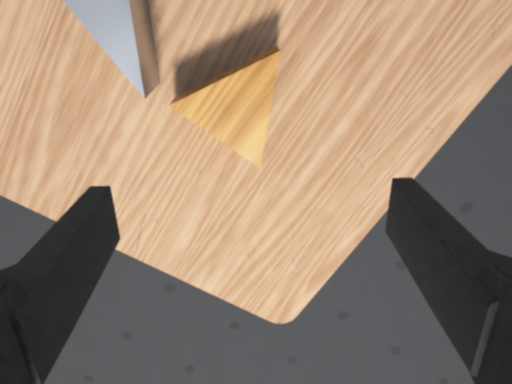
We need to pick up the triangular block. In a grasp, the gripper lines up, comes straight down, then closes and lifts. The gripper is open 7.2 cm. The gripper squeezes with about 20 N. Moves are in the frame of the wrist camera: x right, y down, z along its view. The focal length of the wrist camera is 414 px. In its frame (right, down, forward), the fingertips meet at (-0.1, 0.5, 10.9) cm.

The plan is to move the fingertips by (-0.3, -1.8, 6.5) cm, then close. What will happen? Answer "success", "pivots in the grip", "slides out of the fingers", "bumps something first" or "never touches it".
never touches it

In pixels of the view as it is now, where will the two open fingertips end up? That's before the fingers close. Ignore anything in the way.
(160, 161) and (331, 157)

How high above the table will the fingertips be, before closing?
2.1 cm
